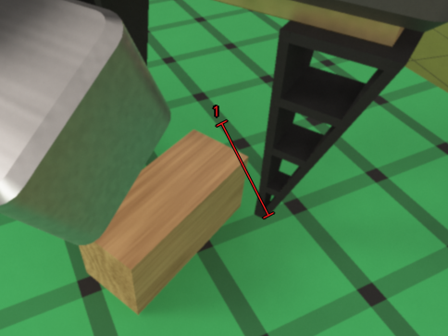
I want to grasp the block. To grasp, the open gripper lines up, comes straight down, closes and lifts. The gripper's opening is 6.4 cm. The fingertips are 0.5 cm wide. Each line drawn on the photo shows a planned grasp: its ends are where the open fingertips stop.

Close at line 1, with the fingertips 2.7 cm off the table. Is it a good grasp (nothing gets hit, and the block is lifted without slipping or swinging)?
No
